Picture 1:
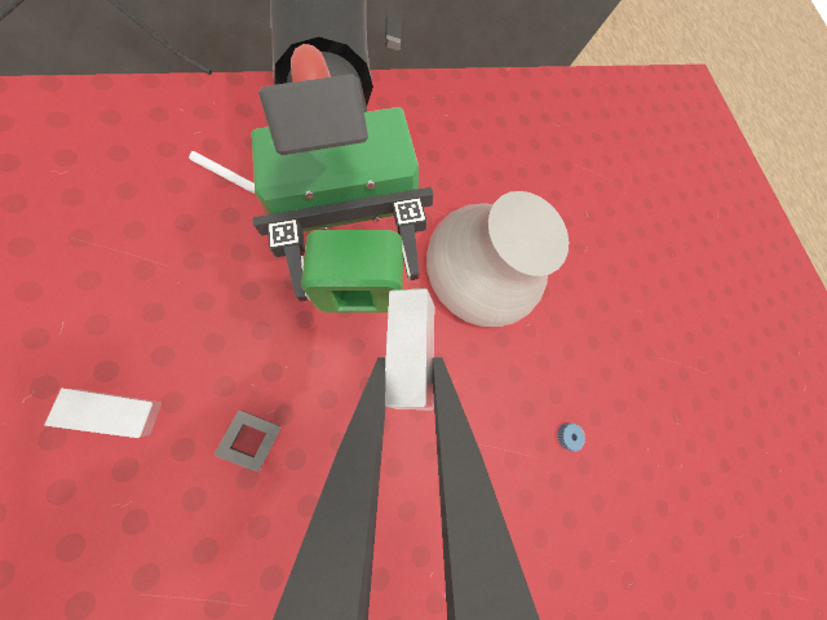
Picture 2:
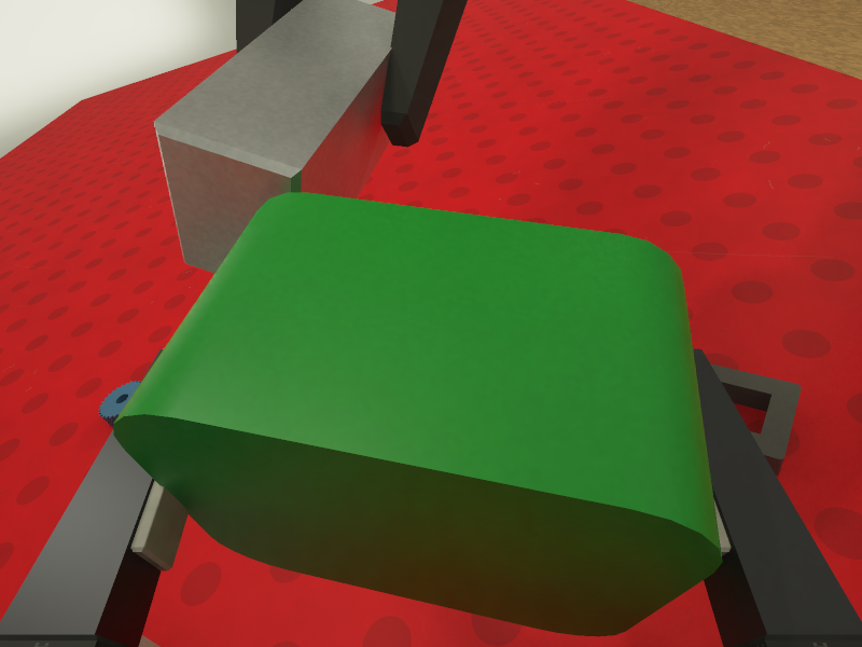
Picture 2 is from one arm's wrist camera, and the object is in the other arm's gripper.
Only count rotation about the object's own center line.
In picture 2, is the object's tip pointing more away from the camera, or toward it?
toward
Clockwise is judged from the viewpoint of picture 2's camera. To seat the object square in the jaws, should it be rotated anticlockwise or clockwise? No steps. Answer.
anticlockwise
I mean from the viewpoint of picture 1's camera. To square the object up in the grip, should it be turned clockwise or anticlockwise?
clockwise
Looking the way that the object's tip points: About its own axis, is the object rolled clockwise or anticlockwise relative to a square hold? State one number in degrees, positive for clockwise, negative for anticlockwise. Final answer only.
-11.7
